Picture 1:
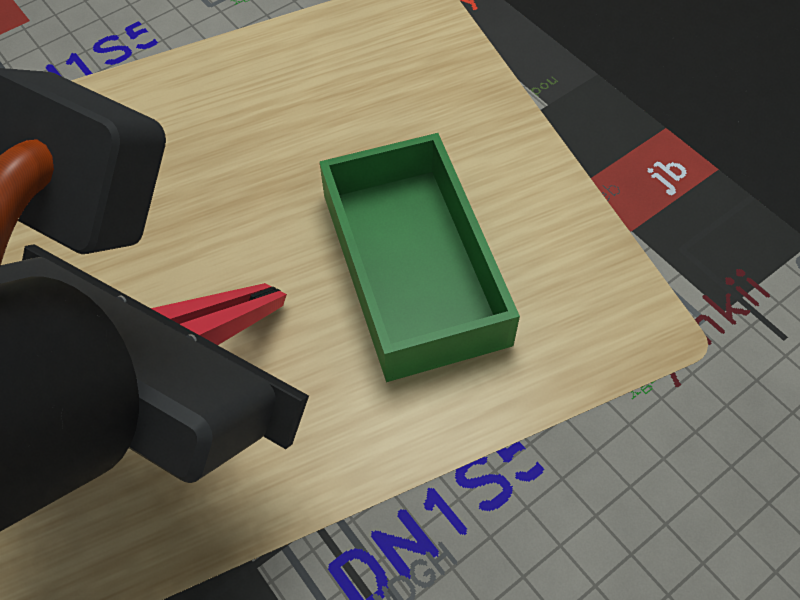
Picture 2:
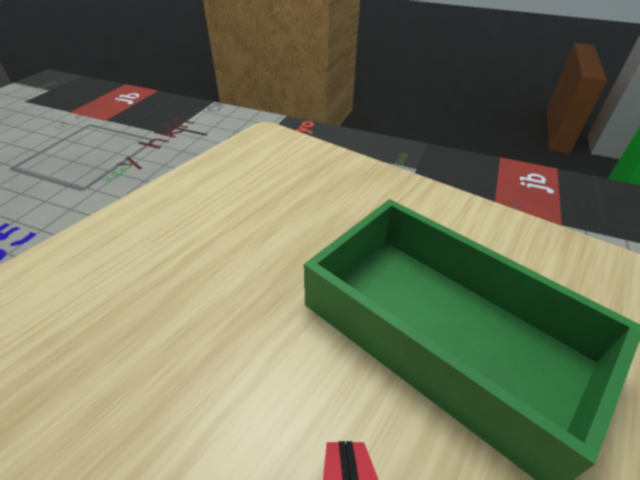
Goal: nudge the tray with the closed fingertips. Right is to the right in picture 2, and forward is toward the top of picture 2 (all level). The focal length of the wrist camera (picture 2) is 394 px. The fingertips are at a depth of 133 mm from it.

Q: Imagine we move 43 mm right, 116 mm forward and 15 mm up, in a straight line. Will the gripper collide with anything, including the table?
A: Yes
